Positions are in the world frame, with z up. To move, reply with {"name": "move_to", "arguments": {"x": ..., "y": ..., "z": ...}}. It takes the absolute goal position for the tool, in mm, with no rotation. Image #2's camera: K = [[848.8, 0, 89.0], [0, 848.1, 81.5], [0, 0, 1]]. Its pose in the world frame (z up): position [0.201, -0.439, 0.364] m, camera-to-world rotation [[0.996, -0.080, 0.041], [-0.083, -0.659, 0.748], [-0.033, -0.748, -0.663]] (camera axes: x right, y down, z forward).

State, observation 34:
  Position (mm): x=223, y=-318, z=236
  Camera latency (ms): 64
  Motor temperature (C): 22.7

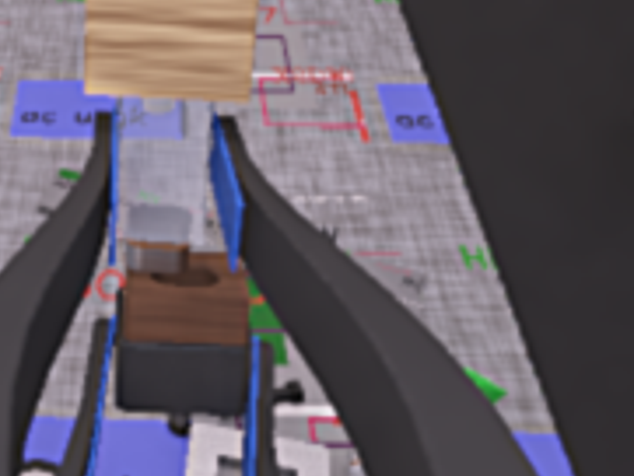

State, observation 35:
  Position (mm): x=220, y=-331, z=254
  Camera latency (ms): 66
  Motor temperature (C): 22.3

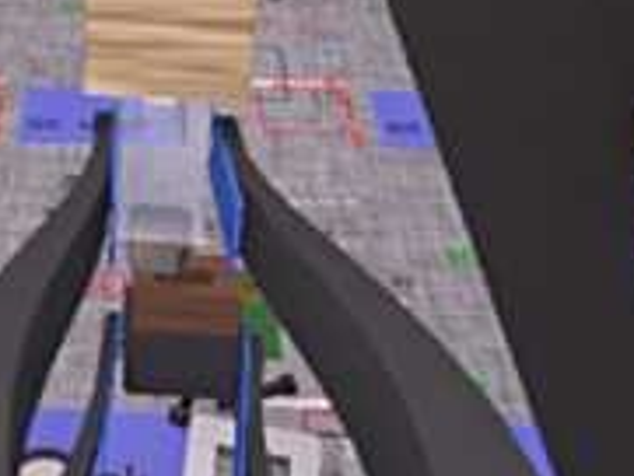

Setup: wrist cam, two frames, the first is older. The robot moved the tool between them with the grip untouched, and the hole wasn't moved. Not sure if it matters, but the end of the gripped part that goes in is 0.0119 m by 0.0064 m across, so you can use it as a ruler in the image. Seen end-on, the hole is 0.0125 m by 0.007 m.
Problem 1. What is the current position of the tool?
x=220, y=-331, z=254
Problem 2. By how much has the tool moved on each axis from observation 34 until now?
x=-3, y=-13, z=18
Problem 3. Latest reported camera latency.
66 ms
